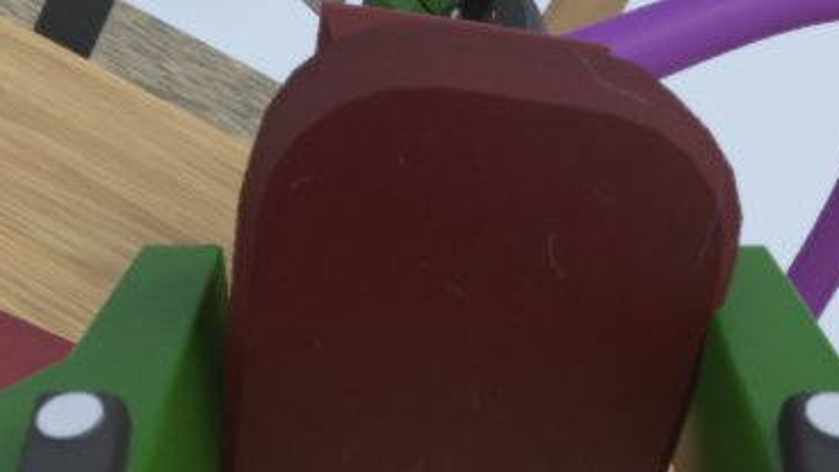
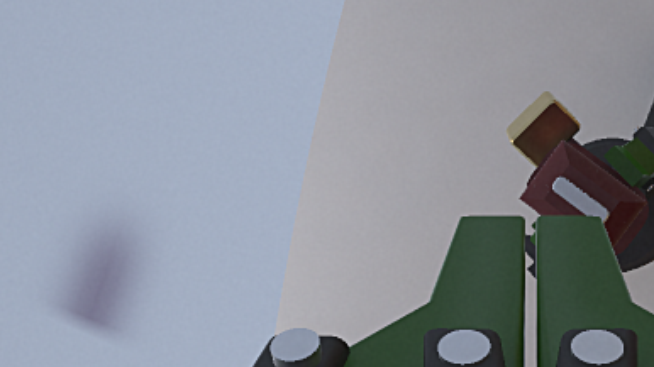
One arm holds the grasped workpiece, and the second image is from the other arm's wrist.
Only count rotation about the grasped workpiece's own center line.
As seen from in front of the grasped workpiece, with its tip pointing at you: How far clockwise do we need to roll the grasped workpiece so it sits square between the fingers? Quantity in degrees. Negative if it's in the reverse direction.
+10

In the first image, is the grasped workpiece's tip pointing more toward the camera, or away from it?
away

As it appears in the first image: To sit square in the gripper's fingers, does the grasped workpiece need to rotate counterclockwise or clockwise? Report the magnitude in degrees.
counterclockwise, 10 deg
